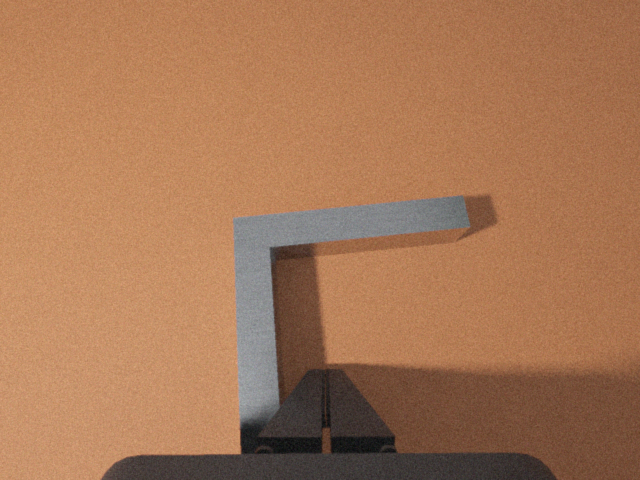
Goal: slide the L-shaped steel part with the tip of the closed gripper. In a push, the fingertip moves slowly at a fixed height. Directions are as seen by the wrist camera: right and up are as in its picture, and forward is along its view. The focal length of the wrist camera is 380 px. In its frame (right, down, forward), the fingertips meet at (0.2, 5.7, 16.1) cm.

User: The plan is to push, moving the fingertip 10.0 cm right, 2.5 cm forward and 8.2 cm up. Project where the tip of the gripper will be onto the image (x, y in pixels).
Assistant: (527, 189)

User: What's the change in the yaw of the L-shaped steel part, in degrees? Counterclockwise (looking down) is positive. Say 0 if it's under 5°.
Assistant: 0

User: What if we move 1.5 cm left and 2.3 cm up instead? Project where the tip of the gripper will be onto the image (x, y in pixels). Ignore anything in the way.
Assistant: (289, 321)

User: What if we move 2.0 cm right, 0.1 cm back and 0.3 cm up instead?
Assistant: (372, 369)
